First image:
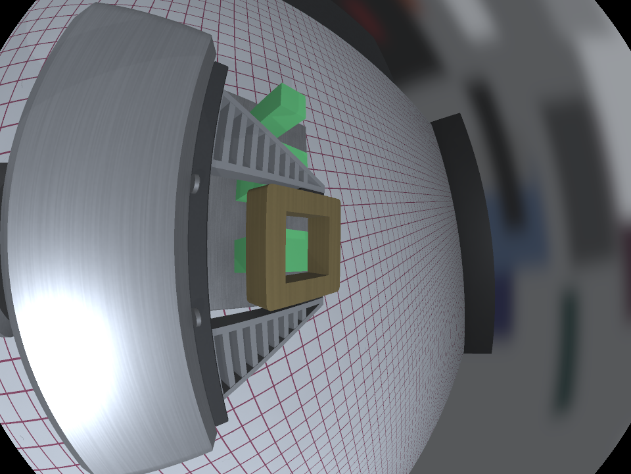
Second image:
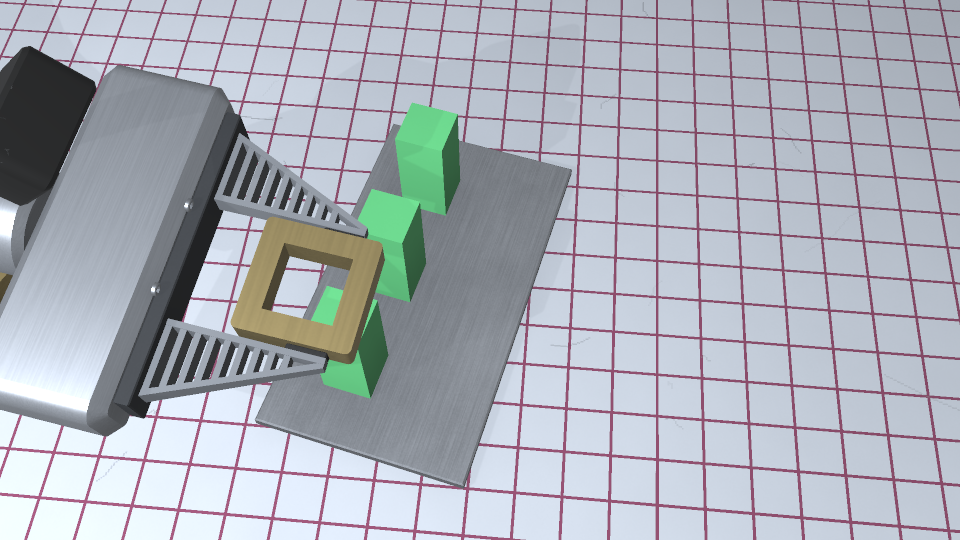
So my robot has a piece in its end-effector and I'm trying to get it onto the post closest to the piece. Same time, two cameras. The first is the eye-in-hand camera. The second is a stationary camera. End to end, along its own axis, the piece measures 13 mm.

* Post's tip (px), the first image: [295, 250]
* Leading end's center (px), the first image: [287, 245]
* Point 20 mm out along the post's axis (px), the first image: [325, 246]
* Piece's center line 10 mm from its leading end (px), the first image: [304, 246]
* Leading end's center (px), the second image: [312, 295]
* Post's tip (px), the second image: [341, 316]
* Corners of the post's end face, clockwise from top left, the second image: [326, 285], [377, 300], [357, 347], [305, 331]
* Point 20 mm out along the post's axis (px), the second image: [334, 290]
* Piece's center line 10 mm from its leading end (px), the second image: [309, 286]
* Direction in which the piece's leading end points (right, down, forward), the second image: [-0.03, 0.37, 0.93]
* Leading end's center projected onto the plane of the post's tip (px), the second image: [315, 305]
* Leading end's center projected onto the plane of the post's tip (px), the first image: [277, 247]
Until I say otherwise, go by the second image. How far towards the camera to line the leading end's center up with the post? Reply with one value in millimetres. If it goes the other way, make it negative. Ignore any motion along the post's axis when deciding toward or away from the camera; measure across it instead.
+7.5
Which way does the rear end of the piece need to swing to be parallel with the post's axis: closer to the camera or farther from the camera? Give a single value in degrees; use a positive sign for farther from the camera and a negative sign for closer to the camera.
+9
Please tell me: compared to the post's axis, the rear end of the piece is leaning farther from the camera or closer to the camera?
Closer
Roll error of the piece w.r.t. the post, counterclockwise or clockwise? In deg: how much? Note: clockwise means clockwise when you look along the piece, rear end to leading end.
4° counterclockwise
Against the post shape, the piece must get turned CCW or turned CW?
CW
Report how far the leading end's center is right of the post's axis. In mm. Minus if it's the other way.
-8.3
